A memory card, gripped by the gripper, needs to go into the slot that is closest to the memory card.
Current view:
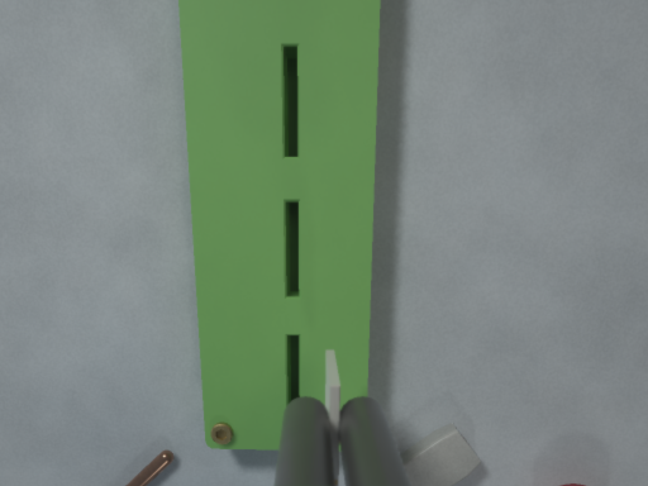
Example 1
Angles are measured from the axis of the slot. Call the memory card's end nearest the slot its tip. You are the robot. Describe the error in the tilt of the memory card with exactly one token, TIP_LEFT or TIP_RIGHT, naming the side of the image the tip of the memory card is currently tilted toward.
TIP_LEFT

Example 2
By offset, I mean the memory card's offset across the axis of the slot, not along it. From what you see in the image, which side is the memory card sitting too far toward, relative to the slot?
The right

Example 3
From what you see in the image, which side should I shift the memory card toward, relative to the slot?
The left

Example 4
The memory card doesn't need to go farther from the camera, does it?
Yes, it does.

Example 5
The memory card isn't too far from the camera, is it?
No, it isn't.

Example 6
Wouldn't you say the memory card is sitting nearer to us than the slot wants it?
Yes
